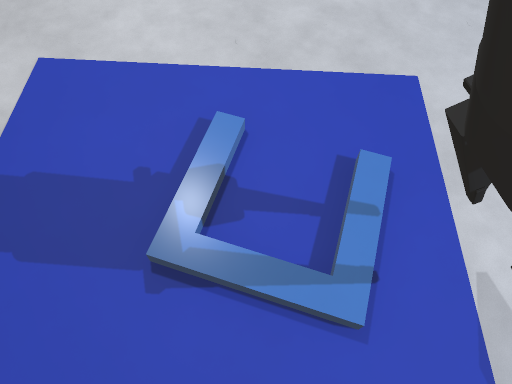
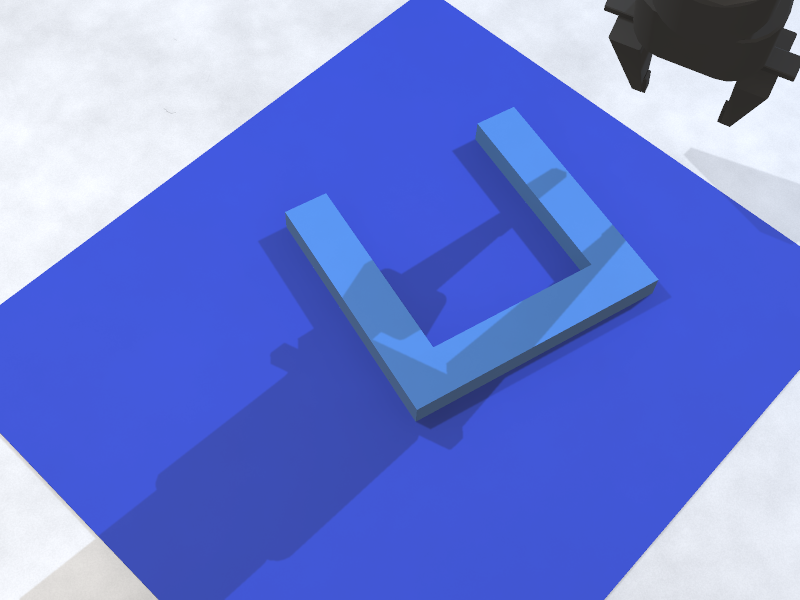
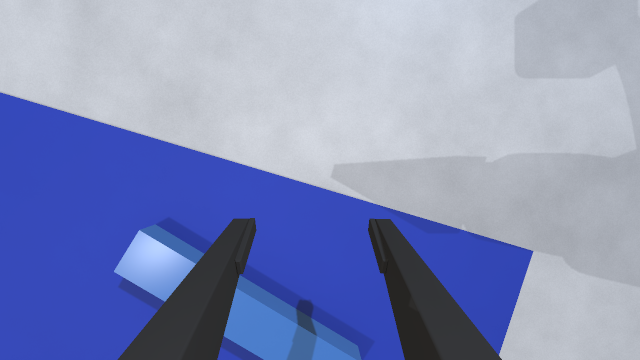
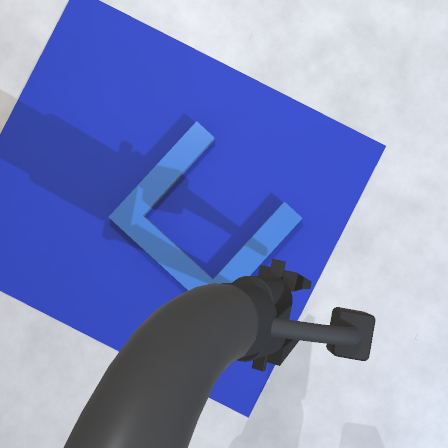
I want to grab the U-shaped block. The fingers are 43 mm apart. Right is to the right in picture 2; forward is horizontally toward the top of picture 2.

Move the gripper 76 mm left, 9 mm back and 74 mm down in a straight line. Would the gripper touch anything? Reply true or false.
true
